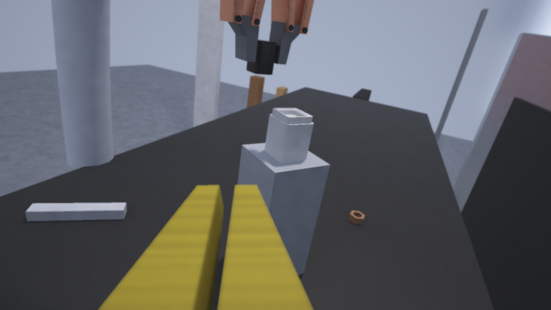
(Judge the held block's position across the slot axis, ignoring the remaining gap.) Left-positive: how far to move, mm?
-33 mm
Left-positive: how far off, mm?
33 mm
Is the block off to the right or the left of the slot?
It's off to the left.
